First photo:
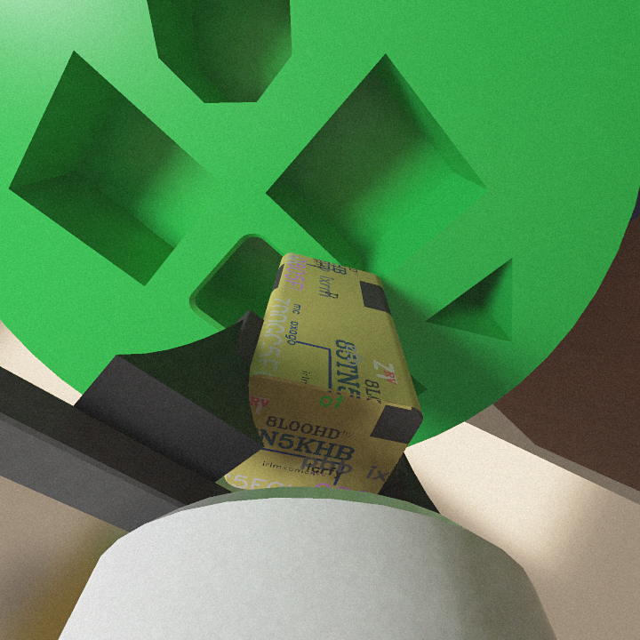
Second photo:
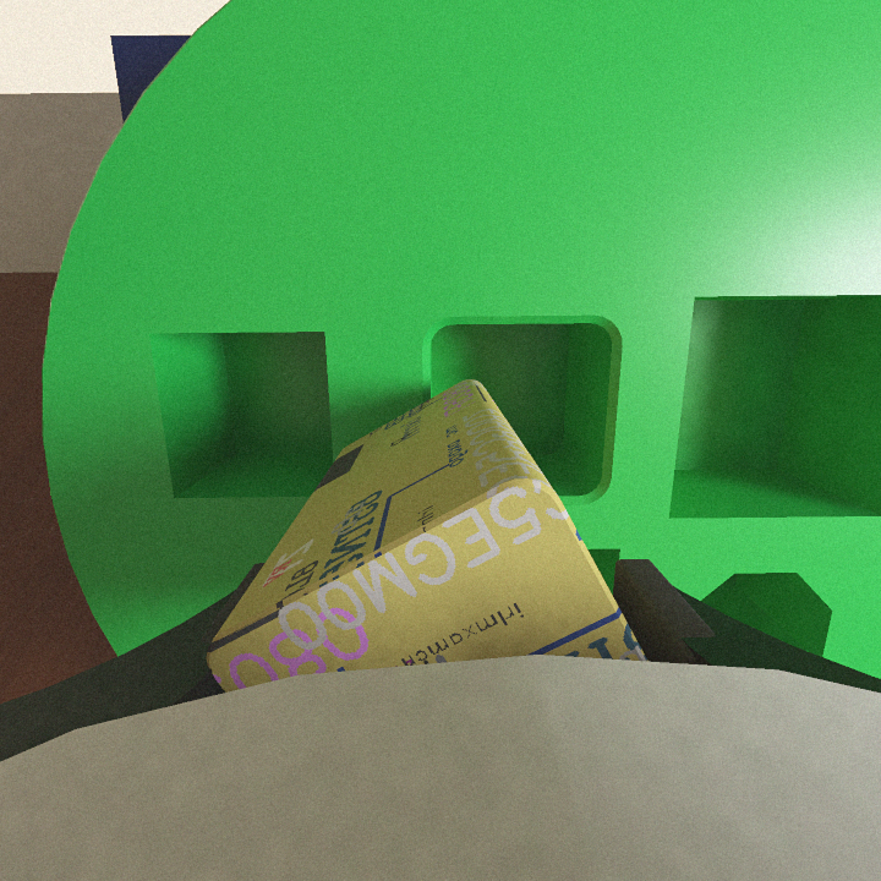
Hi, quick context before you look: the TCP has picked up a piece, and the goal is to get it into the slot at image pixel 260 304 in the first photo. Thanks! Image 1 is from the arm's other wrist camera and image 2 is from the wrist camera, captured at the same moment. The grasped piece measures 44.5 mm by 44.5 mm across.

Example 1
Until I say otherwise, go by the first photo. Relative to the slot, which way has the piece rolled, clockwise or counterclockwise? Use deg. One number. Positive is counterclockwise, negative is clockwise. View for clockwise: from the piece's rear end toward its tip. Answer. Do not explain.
29
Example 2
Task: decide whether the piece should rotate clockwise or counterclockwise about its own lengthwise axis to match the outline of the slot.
clockwise
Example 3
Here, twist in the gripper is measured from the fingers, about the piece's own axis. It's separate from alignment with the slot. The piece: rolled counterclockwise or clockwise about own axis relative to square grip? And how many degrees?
counterclockwise, 29 degrees
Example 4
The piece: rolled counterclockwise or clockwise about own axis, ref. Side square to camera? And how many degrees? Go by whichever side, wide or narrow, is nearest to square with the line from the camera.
clockwise, 14 degrees
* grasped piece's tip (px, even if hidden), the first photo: (320, 306)
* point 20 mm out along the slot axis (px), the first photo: (252, 327)
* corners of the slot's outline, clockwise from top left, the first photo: (252, 232), (334, 304), (267, 361), (188, 304)
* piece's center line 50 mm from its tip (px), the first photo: (318, 380)
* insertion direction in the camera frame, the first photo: [0.03, -0.51, 0.86]
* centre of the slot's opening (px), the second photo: (520, 415)
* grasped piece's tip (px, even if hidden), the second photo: (444, 482)
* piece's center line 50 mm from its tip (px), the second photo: (449, 581)
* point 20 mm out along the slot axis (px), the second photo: (535, 433)
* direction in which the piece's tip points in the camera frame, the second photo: [0.00, -0.24, 0.97]
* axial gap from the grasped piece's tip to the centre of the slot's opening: 0.2 mm
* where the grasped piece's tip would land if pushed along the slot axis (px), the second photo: (444, 482)
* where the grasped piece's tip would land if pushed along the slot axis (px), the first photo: (320, 306)
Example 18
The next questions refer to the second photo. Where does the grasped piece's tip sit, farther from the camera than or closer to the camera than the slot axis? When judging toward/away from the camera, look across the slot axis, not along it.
farther
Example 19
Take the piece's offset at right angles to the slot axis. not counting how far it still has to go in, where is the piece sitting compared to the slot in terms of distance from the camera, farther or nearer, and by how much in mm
farther, 10.8 mm
